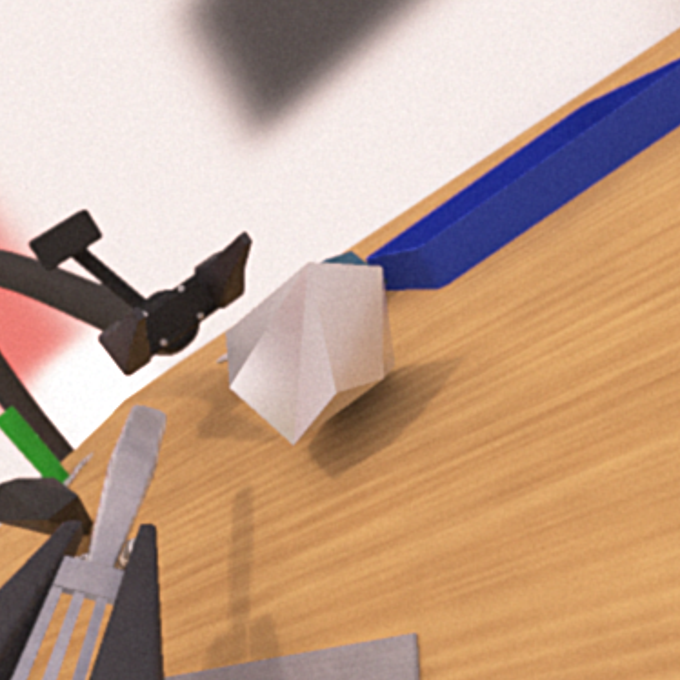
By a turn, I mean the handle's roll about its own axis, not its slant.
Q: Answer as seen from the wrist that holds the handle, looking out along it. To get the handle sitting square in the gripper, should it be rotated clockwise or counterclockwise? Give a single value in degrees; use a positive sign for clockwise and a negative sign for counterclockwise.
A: -17

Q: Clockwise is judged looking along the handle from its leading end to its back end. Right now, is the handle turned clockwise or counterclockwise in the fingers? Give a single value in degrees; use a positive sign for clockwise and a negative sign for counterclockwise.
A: -17
